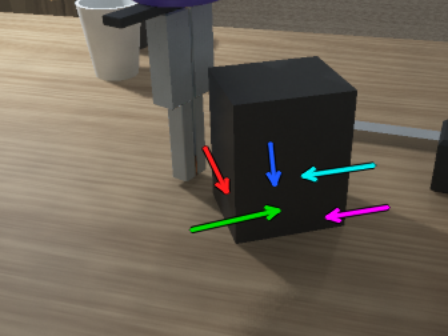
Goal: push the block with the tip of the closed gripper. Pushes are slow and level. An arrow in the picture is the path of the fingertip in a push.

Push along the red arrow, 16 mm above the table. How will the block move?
It slides, and turns counterclockwise by about 30° (seen from above).

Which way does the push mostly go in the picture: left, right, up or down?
down

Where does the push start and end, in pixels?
From [205, 148] to [226, 191]
